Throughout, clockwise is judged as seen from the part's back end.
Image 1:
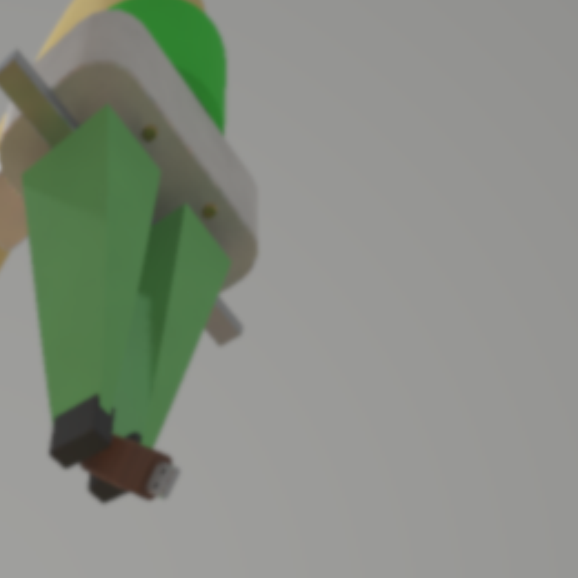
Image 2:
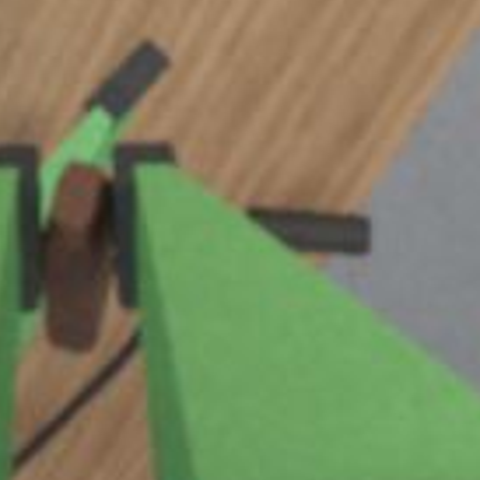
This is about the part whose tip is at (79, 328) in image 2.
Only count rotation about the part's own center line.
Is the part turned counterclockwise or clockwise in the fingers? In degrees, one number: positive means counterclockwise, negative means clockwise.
-16
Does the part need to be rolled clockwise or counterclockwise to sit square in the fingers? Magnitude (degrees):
counterclockwise, 16 degrees
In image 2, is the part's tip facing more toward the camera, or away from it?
away
